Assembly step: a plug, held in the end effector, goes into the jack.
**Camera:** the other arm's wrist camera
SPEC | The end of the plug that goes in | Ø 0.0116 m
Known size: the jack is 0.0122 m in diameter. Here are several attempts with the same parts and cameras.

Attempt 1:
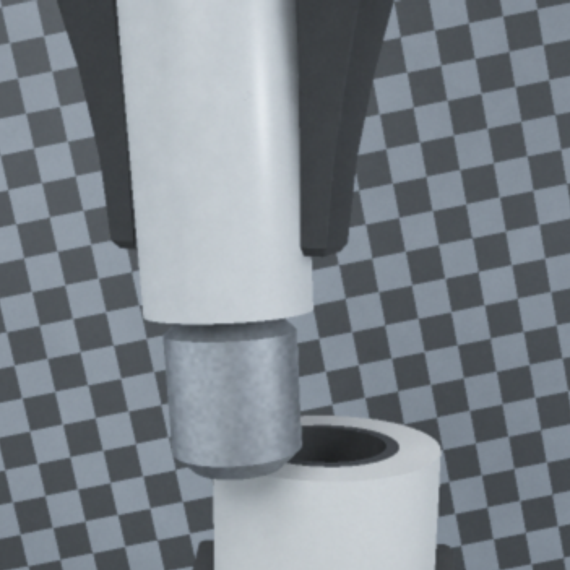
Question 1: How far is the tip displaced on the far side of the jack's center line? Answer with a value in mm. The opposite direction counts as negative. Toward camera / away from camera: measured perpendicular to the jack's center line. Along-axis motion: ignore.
-9.6
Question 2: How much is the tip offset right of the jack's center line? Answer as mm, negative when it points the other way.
-8.5
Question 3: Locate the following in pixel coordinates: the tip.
[238, 466]
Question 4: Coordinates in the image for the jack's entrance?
[326, 444]
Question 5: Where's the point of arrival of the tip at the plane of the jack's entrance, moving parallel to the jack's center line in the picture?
[238, 474]

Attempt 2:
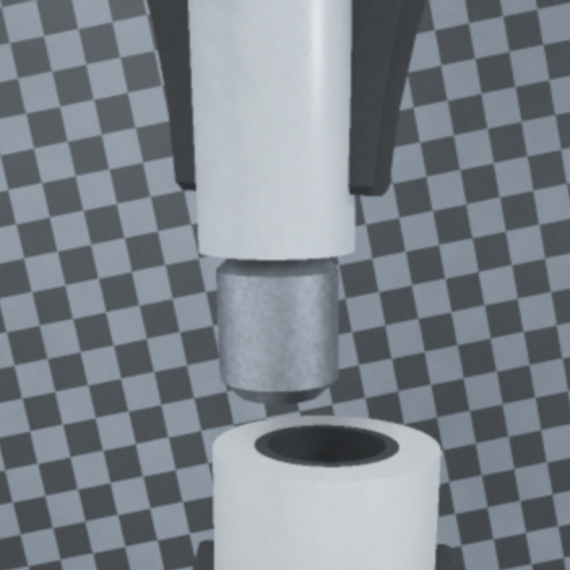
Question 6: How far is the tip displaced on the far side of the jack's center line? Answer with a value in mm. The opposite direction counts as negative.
-1.1
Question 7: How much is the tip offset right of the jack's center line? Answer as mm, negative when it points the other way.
-4.8
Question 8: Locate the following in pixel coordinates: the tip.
[279, 393]
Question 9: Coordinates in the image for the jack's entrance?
[326, 444]
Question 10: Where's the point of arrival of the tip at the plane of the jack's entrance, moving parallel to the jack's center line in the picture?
[279, 447]

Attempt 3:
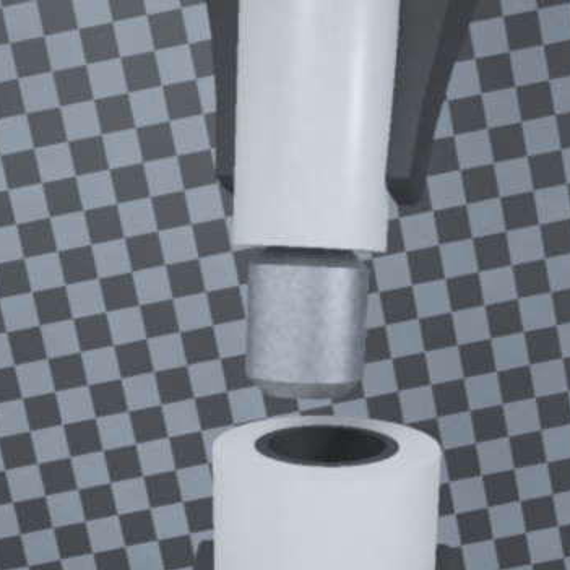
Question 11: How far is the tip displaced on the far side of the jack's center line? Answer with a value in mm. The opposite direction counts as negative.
-1.8
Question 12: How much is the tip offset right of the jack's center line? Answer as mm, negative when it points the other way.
-2.4
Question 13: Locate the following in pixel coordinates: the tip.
[303, 393]
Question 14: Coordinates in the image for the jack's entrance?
[326, 444]
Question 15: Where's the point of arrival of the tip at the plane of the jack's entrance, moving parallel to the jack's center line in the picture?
[303, 449]

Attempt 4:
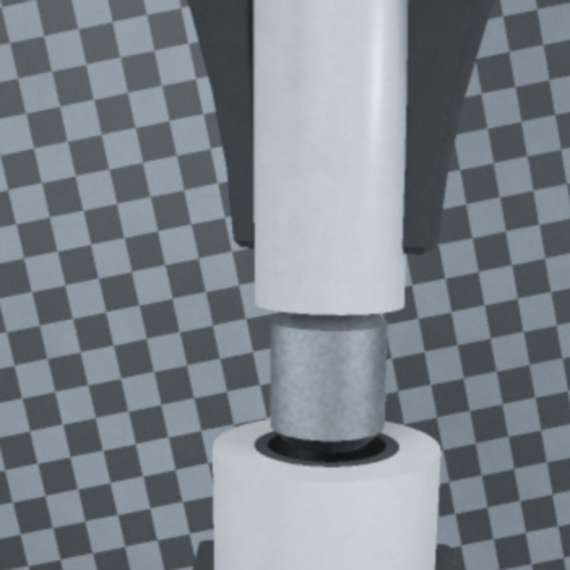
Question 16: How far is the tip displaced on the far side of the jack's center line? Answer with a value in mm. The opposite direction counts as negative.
0.0
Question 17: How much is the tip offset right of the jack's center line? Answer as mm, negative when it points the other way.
0.0
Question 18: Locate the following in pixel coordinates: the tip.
[326, 441]
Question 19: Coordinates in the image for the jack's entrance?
[326, 444]
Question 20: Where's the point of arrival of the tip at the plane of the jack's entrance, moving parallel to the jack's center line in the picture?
[326, 444]

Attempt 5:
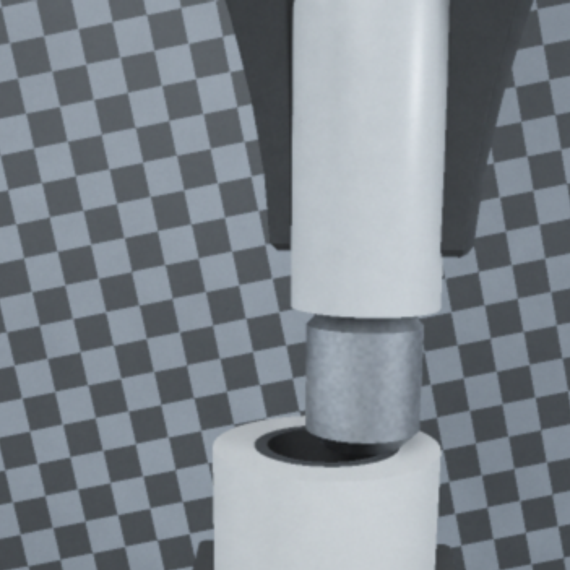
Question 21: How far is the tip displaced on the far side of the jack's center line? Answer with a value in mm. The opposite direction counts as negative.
0.3
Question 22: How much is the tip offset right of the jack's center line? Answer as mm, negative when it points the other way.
3.6
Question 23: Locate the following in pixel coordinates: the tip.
[361, 443]
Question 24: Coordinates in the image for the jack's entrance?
[326, 444]
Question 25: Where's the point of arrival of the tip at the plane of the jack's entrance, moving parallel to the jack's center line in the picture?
[361, 444]

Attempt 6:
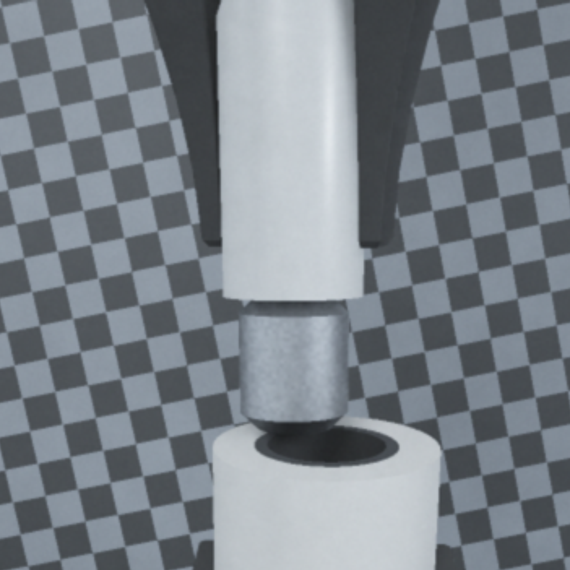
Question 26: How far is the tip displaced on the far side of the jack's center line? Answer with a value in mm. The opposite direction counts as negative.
5.4
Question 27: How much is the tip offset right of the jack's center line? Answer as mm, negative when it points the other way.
-3.4
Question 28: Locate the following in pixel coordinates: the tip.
[294, 426]
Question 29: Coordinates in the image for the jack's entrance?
[326, 444]
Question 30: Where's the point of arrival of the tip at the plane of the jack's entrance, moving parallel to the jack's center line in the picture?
[294, 430]

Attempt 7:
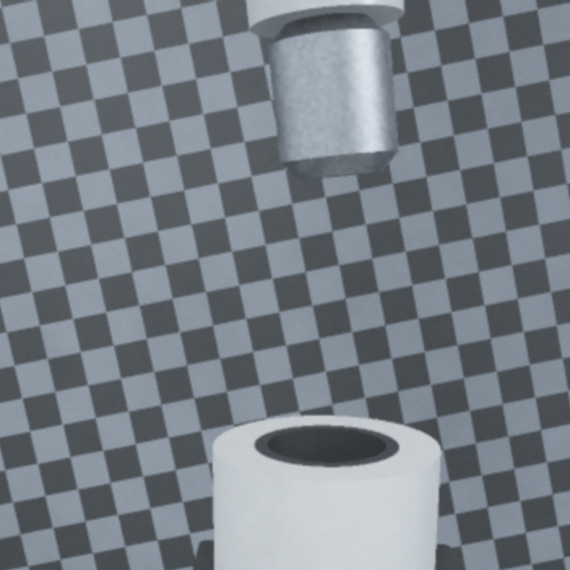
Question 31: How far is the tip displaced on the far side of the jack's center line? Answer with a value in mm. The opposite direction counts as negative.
3.2
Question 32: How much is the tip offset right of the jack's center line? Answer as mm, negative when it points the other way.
0.9
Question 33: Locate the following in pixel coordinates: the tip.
[341, 175]
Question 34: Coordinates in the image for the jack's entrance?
[326, 444]
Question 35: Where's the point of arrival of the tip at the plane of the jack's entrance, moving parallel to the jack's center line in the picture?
[335, 436]

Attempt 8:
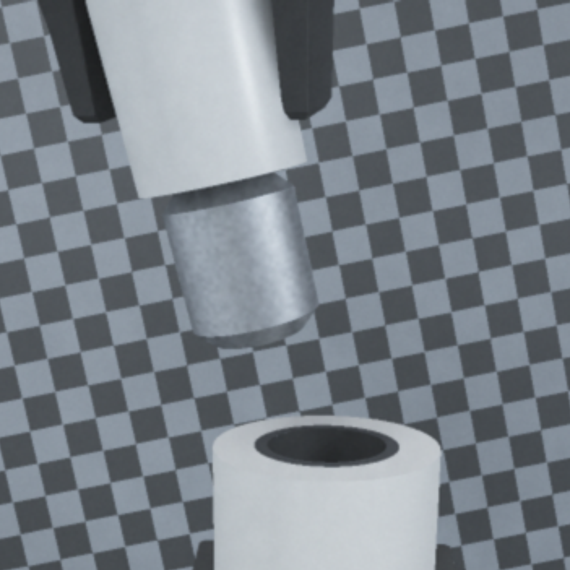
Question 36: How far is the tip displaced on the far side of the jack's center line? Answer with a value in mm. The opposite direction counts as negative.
-6.8
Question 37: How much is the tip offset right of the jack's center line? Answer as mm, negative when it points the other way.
-6.5
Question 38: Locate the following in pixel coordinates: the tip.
[260, 335]
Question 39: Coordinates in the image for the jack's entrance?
[326, 444]
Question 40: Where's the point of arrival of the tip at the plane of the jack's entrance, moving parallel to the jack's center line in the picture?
[260, 464]
